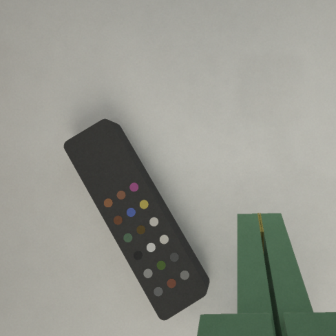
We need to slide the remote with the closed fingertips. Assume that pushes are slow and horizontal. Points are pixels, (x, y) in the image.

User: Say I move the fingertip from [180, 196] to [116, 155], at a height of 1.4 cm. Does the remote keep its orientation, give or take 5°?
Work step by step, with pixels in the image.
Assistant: In the image, it goes mostly left.
The center of mass is at [138, 214].
The push's line passes above the center of mass.
Pushing left, above the center of mass, turns it counterclockwise.
Answer: No
